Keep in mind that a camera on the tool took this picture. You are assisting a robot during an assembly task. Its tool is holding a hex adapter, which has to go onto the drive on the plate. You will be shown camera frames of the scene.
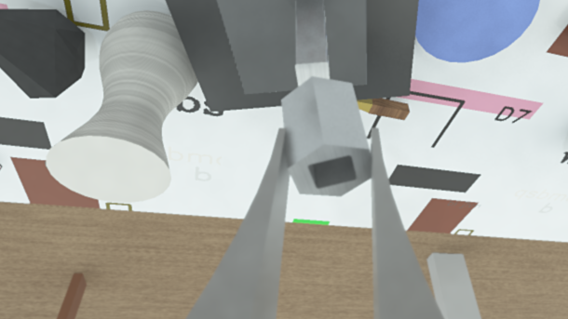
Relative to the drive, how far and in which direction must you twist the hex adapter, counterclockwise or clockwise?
Twist it 7° clockwise.

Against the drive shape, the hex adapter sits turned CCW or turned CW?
CCW

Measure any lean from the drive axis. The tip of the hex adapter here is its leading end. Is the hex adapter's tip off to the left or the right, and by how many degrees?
The left, 5°

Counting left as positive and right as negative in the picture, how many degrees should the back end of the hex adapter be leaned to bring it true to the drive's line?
5°

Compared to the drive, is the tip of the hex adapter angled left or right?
Left.

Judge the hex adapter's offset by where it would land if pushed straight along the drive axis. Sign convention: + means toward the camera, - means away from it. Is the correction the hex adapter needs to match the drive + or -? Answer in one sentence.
The correction is -.

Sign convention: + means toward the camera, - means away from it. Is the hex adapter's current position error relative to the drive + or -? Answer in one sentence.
The error is +.

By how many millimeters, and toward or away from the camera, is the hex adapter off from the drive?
5.5 mm toward the camera.

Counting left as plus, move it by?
2.4 mm
